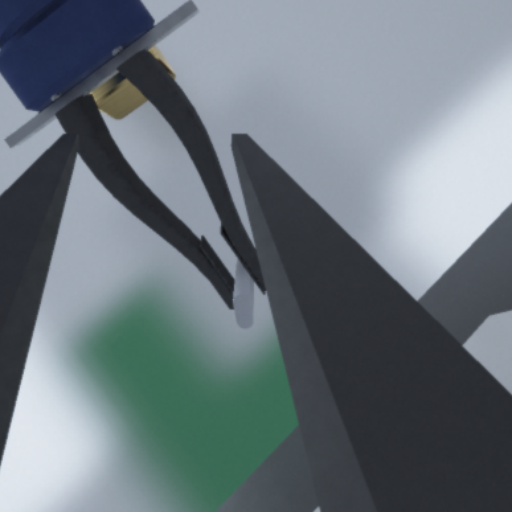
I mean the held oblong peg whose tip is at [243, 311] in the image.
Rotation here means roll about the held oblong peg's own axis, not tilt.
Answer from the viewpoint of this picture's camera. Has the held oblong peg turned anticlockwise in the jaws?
no

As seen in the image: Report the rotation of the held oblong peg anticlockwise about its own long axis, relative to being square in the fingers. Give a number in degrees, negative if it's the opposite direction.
-24.4

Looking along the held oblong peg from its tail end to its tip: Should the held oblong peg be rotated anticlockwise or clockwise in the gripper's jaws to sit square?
clockwise

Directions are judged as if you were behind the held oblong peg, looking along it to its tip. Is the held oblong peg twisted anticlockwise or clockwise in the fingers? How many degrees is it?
24.4° anticlockwise
